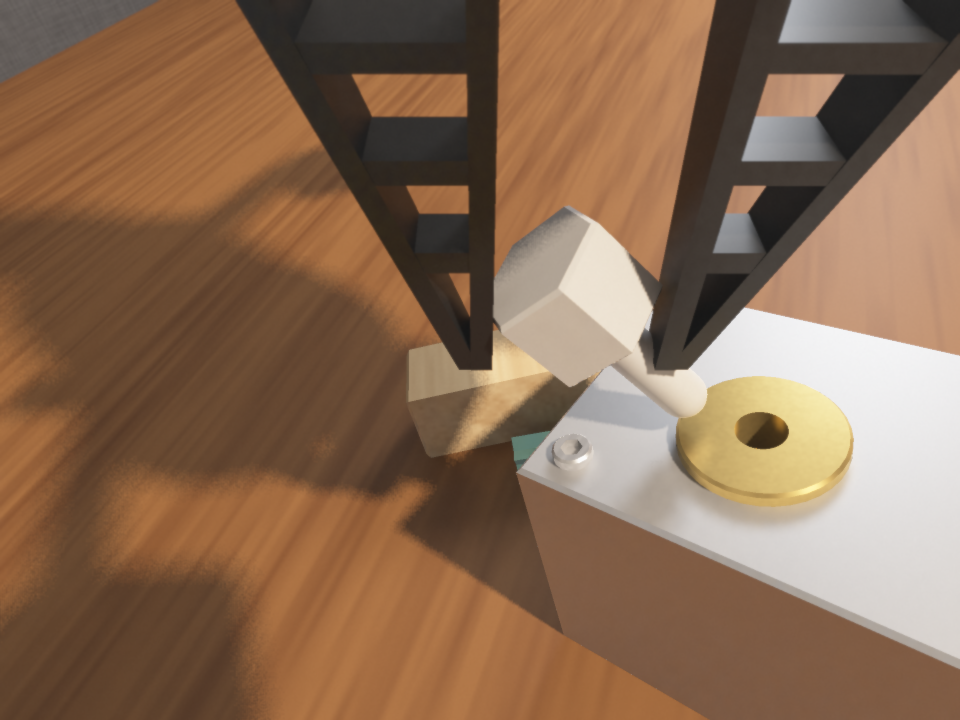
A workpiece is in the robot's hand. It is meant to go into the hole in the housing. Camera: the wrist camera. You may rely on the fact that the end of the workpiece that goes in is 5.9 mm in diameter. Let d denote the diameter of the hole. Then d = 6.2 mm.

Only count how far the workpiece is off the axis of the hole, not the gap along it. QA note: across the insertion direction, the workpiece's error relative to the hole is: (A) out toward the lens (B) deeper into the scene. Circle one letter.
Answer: B
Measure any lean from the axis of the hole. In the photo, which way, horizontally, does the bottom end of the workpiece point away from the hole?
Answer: Right
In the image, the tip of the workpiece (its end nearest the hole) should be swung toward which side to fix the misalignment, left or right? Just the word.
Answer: left
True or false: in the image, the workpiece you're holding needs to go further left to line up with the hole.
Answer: False
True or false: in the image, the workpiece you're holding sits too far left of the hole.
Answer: True
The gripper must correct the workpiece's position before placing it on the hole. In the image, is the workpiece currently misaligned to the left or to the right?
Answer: To the left
